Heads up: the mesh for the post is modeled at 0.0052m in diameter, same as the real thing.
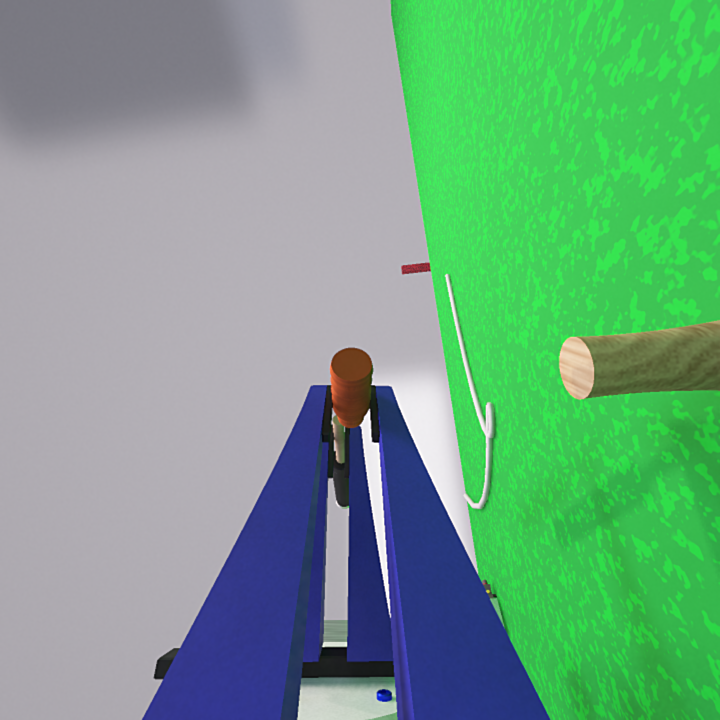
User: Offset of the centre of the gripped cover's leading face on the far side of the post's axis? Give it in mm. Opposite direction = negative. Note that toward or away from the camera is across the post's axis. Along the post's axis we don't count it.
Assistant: -11.0
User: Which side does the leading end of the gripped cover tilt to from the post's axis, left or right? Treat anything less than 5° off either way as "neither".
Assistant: neither
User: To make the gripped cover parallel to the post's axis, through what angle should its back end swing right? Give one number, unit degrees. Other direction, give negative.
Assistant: -0.6
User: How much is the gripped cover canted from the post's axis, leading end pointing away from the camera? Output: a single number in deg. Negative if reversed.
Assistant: 0.2
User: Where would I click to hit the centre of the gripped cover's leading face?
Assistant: (351, 416)
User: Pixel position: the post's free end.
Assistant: (338, 419)
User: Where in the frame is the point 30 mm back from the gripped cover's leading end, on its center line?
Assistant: (351, 369)
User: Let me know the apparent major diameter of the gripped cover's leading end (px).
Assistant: 27 px
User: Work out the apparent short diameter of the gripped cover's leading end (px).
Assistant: 24 px
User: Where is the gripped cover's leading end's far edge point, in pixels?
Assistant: (350, 404)
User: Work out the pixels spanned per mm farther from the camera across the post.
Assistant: 2.0
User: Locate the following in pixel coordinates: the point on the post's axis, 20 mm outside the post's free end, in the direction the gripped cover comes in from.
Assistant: (336, 396)
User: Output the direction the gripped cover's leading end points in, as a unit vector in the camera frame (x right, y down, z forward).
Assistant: [-0.03, 0.59, 0.80]
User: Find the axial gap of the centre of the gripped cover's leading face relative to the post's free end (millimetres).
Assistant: 24.1 mm
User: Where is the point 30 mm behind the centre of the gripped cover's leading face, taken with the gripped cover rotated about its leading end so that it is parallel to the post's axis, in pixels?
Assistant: (350, 369)
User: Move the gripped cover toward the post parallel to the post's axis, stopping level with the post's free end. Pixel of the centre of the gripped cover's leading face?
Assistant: (351, 442)
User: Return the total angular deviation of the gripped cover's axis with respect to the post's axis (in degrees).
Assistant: 0.6°
